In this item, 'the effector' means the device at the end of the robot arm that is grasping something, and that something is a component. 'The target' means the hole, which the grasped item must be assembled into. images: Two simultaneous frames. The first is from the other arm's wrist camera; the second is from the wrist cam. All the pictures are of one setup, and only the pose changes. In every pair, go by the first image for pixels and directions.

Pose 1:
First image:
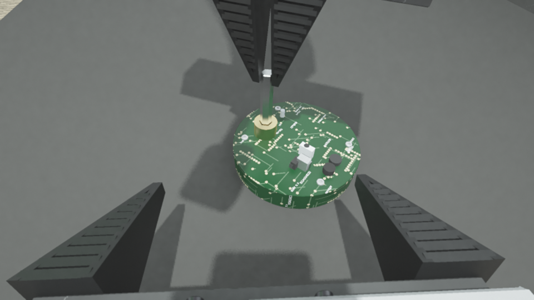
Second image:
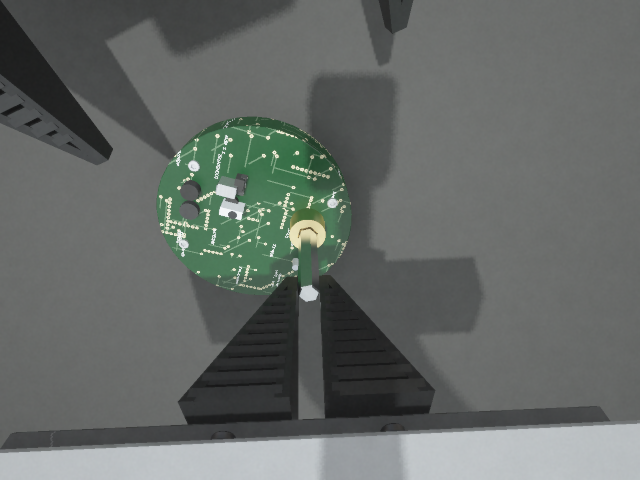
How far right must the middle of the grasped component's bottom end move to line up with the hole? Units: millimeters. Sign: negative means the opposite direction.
0.0
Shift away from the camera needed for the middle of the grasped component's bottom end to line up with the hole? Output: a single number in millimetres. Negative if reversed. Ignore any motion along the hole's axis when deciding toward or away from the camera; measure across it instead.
-0.1
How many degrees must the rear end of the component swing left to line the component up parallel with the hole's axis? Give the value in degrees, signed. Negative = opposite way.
-0.1
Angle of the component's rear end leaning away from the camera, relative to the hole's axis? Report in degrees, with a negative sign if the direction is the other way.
0.0
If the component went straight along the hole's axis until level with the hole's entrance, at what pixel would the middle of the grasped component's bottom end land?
(265, 121)
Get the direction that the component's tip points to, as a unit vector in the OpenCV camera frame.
[-0.04, 0.65, 0.76]
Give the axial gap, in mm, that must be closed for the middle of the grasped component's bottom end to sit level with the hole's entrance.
0.2 mm

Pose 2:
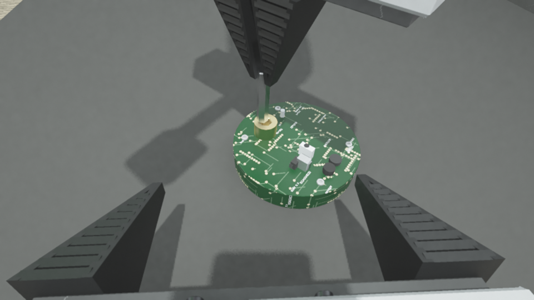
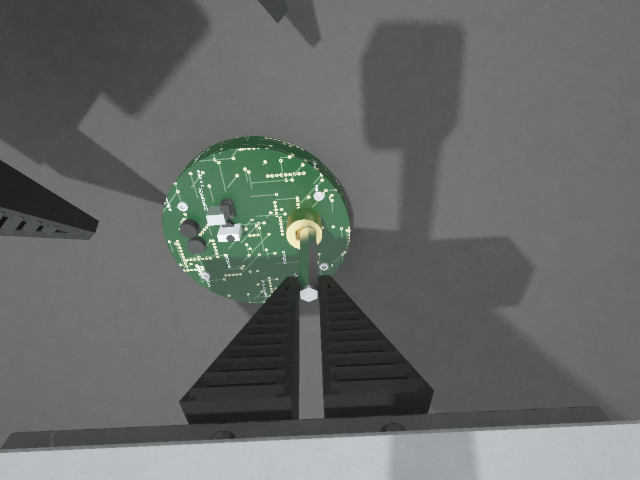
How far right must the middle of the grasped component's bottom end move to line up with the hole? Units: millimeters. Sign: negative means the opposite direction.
2.2
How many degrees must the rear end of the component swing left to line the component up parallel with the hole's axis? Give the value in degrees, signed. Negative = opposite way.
0.3
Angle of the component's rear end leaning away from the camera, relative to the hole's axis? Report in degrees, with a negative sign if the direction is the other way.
-0.4
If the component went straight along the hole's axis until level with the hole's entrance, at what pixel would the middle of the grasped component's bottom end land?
(262, 121)
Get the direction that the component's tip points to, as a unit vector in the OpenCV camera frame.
[-0.04, 0.65, 0.76]
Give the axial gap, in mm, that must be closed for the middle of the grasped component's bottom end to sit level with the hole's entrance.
1.6 mm
